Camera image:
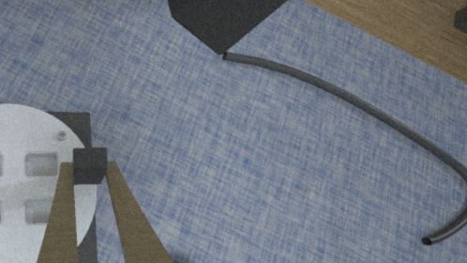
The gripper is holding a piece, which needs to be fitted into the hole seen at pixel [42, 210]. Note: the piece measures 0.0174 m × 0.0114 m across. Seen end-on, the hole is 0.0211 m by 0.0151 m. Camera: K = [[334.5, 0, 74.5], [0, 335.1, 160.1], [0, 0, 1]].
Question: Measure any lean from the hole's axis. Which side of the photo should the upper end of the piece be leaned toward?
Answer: The right.

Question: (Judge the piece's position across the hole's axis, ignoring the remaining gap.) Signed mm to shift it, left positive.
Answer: 26 mm

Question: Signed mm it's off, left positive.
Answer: -26 mm

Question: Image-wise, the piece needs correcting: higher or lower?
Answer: Lower

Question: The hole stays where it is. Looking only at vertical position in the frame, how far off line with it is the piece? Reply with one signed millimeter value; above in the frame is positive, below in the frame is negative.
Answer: +21 mm
